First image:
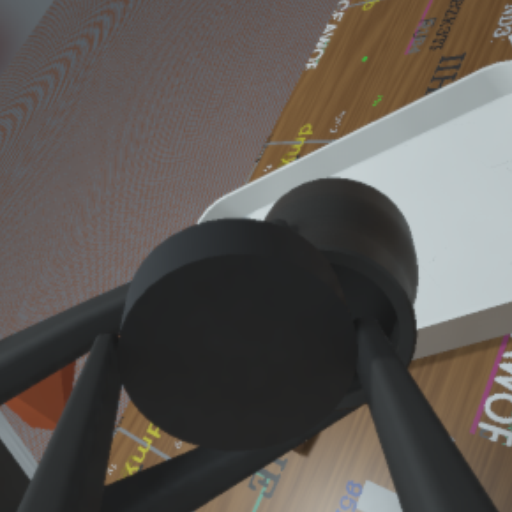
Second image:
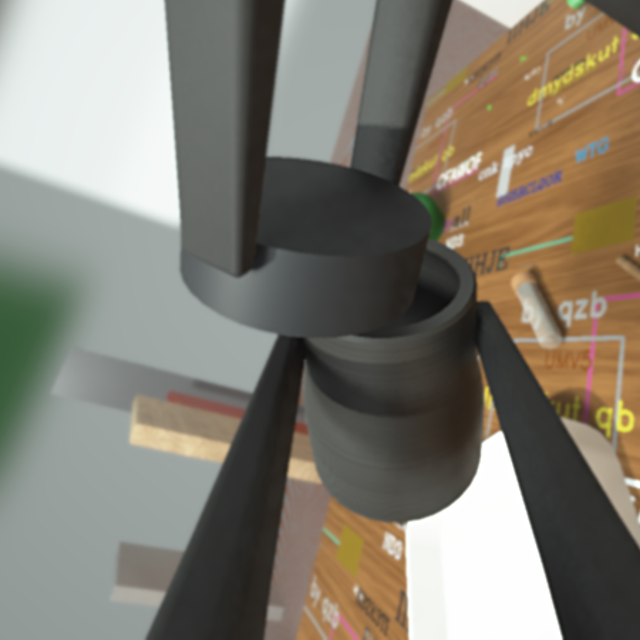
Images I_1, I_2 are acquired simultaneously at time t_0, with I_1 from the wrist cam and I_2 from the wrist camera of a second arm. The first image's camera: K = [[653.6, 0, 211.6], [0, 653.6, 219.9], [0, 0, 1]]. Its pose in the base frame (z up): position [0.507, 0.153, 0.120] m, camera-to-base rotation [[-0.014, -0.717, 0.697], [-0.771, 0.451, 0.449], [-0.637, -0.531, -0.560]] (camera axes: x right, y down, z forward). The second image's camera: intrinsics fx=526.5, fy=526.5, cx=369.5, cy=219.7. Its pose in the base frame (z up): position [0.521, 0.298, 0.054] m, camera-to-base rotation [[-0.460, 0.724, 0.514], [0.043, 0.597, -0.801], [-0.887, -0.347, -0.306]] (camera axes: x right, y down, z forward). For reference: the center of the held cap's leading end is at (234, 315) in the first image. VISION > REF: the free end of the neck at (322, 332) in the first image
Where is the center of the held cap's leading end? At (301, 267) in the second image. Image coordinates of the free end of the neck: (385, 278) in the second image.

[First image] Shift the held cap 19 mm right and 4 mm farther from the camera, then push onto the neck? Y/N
No. Tilt the held cap's rear end 15° left and 6° closer to the camera, pivoting on its leading end. Then make that move, and push it straight on.
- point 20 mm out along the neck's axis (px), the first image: (316, 378)
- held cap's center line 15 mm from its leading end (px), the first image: (237, 360)
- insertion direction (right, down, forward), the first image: [0.22, -0.28, 0.93]
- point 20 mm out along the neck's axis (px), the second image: (380, 199)
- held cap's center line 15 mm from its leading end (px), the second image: (312, 197)
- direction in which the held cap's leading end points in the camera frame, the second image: [-0.18, 0.90, 0.39]
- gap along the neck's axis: 12 mm
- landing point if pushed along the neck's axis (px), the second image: (309, 314)
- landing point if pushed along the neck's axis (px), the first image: (244, 293)
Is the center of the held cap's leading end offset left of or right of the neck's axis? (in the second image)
left
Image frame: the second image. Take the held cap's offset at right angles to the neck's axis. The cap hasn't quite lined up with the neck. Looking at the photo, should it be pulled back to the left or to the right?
It should be pulled back to the right.
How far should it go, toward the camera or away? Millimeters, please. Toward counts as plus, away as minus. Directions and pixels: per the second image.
-9 mm
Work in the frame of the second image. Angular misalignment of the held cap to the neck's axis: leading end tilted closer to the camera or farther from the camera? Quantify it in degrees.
closer, 5°
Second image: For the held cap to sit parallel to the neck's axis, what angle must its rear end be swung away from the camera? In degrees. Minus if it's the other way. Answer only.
-5
